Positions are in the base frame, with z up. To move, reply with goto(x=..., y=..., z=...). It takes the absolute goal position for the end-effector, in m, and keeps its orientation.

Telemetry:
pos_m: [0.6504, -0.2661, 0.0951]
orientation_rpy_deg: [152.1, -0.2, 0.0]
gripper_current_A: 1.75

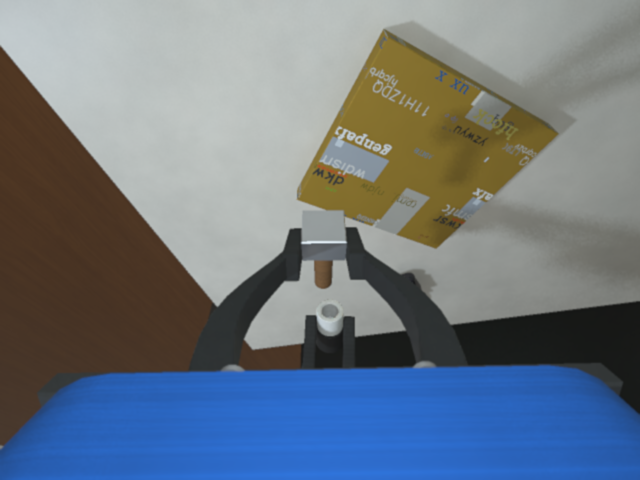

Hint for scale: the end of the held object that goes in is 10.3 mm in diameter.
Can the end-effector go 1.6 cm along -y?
goto(x=0.6504, y=-0.2821, z=0.0951)
